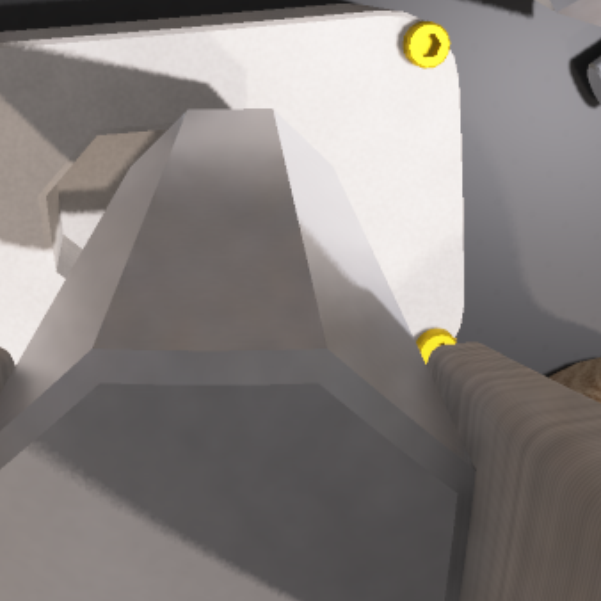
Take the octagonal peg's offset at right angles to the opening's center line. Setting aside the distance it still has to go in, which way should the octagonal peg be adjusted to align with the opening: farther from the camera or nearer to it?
Farther

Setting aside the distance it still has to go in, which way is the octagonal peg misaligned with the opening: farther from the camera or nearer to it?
Nearer

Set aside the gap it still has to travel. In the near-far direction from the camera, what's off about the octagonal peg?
It's too near the camera.

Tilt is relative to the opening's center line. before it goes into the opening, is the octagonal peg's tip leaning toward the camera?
no

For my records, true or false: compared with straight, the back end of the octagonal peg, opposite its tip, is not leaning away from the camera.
True

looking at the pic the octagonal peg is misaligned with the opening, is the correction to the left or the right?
to the left

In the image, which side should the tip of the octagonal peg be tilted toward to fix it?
Left

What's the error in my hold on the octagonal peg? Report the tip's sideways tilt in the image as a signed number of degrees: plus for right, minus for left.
8°

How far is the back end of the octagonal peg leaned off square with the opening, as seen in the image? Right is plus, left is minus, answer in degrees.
-8°
